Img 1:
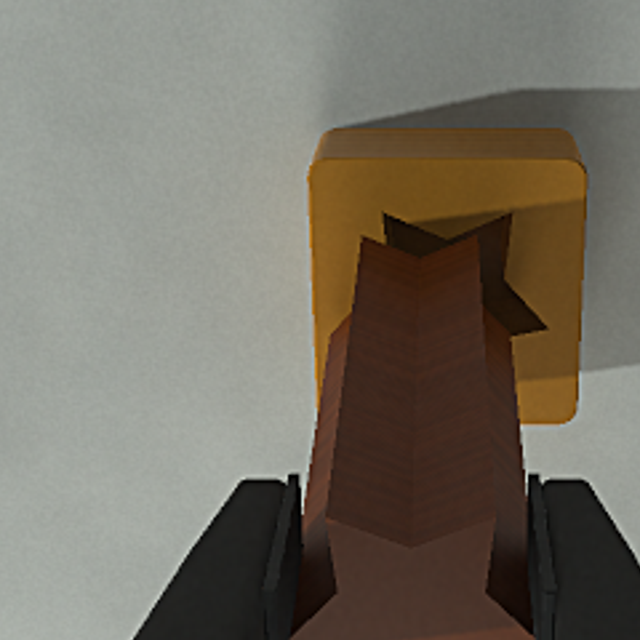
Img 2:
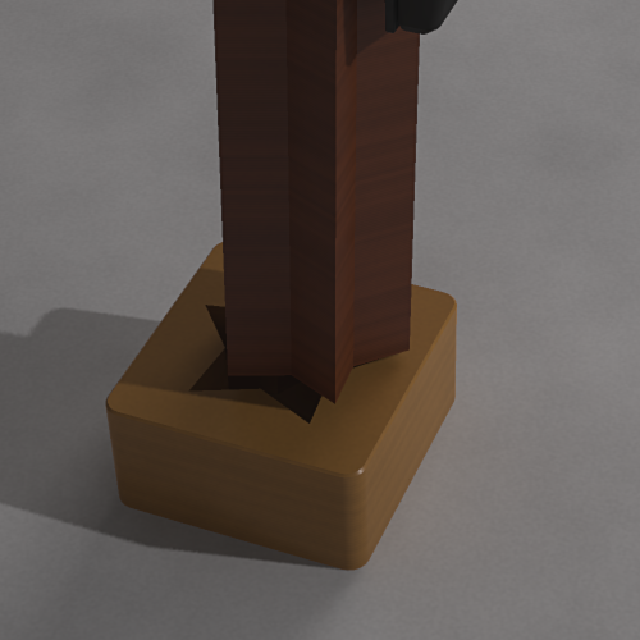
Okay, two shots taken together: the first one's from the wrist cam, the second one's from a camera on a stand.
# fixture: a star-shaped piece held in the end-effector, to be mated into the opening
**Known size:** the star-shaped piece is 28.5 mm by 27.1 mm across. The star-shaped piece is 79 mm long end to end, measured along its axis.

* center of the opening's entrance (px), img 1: (447, 297)
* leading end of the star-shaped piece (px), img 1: (420, 307)
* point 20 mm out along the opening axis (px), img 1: (447, 342)
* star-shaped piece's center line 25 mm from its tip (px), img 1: (418, 381)
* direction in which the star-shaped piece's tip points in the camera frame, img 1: [0.00, -0.49, 0.87]
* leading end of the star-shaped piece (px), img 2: (312, 344)
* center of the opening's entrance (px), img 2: (285, 350)
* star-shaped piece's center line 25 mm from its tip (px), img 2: (312, 209)
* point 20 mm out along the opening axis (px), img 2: (278, 250)
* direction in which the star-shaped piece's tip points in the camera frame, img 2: [-0.02, 0.76, 0.65]
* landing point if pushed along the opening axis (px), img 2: (313, 351)
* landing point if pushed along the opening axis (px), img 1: (420, 304)
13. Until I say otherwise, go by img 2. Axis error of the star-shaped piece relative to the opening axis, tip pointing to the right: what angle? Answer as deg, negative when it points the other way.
-2
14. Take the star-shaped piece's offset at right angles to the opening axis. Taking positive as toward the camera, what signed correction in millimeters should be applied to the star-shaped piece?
-0.8 mm
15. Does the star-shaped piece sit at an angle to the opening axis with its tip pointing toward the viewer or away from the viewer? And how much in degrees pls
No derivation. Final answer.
5 deg toward
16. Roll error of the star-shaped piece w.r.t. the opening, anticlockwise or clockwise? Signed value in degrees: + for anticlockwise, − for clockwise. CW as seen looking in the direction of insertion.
0
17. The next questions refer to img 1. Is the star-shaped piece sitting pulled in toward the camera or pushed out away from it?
Pushed out away from the camera, 1.2 mm.
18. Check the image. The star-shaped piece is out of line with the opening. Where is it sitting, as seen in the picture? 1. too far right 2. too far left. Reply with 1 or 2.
2
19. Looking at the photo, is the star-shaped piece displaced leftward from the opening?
Yes
